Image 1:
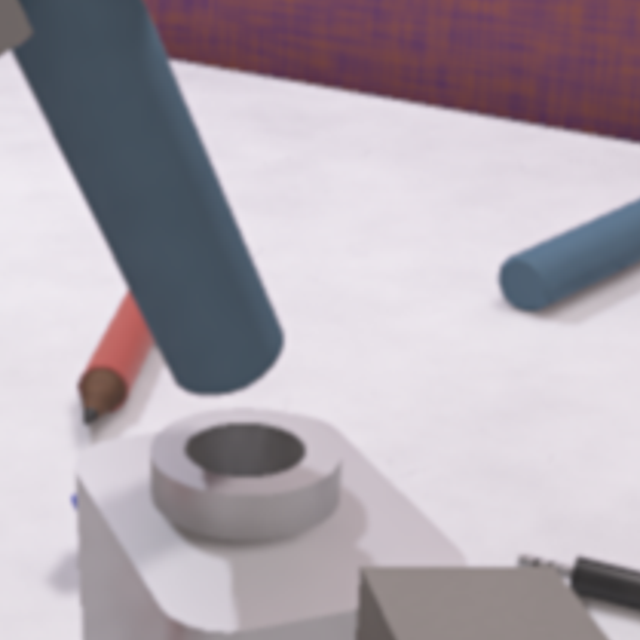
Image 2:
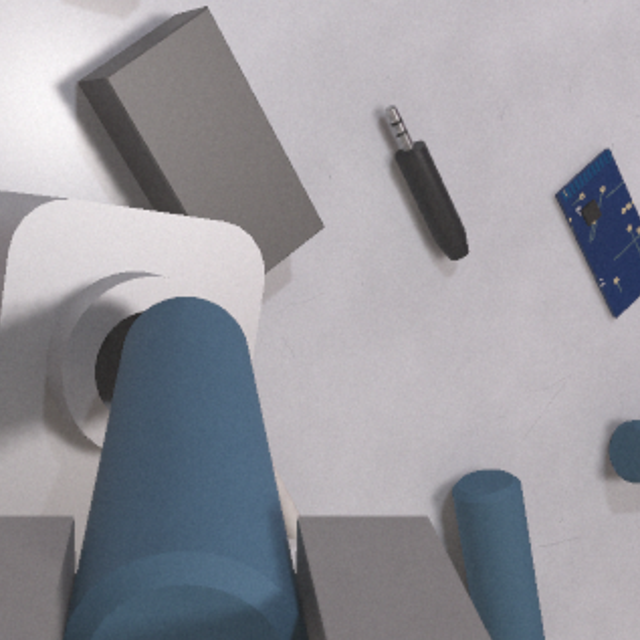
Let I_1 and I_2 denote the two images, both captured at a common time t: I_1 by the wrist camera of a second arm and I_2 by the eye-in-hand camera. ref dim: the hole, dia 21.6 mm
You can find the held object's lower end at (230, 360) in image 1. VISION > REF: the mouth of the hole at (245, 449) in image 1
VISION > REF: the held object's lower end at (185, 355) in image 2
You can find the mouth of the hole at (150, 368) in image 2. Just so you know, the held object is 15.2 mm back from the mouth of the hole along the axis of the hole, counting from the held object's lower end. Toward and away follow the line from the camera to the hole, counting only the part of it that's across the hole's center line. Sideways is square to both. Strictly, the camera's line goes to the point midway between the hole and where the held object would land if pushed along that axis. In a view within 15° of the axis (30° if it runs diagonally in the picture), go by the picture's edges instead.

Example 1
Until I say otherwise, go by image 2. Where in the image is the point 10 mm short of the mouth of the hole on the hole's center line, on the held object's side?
(173, 379)
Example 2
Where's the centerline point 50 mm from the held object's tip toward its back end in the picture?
(185, 465)
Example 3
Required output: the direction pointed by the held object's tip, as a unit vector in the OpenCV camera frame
[0.00, -0.29, 0.96]
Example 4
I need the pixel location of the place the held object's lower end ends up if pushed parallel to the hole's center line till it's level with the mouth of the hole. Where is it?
(150, 341)
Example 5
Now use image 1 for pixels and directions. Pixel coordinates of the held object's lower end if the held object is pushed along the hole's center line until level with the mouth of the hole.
(230, 437)
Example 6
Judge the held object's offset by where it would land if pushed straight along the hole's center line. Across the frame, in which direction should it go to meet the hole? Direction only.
right
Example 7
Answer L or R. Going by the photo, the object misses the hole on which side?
L
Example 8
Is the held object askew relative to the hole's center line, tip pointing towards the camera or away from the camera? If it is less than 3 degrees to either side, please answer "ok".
Away
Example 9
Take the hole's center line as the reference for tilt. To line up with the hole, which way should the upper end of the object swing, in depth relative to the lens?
Away from the lens
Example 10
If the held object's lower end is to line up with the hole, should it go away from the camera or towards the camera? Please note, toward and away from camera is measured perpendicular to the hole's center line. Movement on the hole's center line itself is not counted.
Towards
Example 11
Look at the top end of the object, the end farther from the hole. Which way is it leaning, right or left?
Left
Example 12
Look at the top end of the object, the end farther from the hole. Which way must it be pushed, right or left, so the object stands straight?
Right
